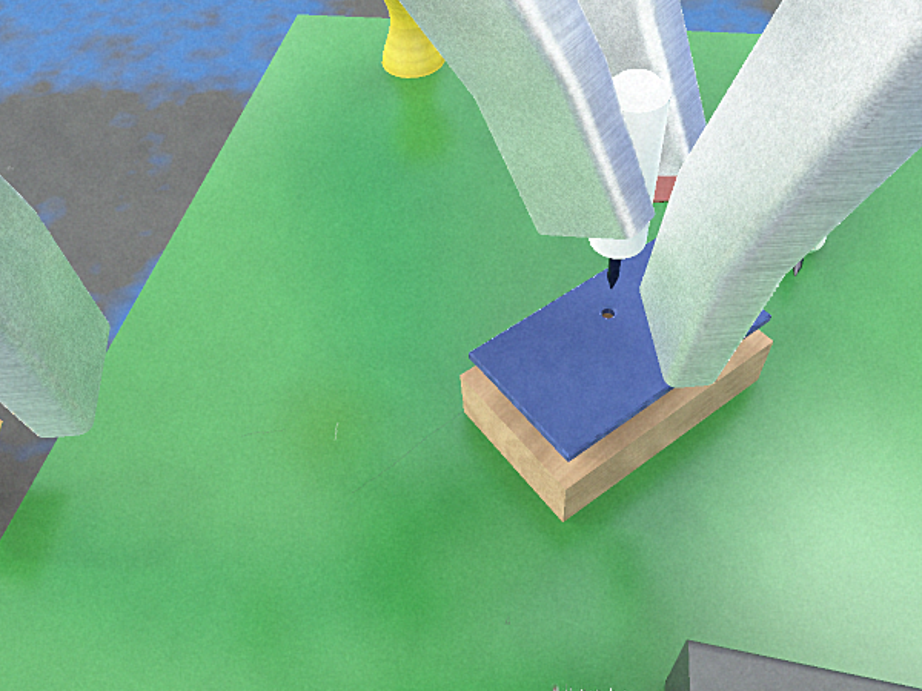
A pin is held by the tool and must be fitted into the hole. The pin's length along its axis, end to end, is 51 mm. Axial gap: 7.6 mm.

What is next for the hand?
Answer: It's lined up and straight, so push it straight in.
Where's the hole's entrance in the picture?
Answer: (608, 311)
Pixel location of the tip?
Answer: (611, 288)
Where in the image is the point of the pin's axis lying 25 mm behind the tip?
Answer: (622, 200)
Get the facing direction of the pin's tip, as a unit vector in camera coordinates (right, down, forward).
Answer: [0.06, 0.60, 0.80]
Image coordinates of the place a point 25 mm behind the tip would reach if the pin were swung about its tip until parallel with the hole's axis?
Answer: (622, 200)
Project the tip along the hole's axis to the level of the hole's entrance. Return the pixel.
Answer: (608, 311)
